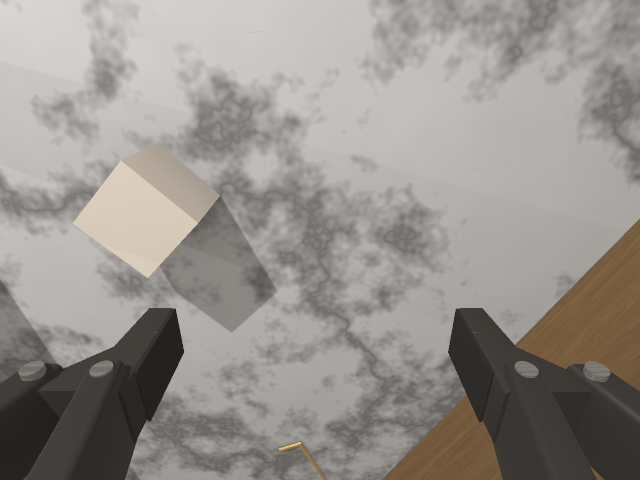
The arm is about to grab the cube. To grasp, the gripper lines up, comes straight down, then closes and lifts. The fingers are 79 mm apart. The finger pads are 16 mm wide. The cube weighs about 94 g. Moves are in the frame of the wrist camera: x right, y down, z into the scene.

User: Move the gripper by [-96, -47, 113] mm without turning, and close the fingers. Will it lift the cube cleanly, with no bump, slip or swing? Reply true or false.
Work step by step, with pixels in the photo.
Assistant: Open fingertips: [89, 206] and [222, 206]
Their height above the table: 20 mm
Way in: clear.
The fingers overlap it by 27 mm from their tips.
Width at the pads: 65 mm
Once gripped, the pads press on it head-on.
Weight: about 94 g
Center of mass: [153, 208], 0 mm horizontally from the middle of where it's gripped
The pads can hold that.
Answer: true

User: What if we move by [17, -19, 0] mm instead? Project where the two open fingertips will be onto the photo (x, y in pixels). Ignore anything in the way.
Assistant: [237, 266] and [508, 266]

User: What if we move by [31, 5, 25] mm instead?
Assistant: [293, 328] and [514, 328]

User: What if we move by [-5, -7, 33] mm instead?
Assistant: [198, 292] and [407, 292]
